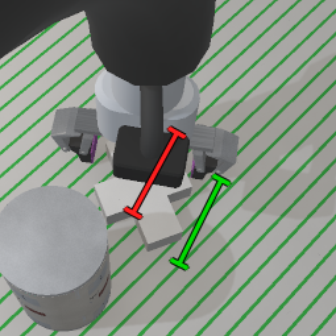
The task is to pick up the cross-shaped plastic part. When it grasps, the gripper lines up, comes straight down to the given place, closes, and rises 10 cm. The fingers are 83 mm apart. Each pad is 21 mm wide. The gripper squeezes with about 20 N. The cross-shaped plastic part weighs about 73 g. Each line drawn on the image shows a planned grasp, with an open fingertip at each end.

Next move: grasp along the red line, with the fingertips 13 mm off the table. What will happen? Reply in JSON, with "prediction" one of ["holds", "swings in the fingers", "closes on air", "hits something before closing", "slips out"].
{"prediction": "hits something before closing"}
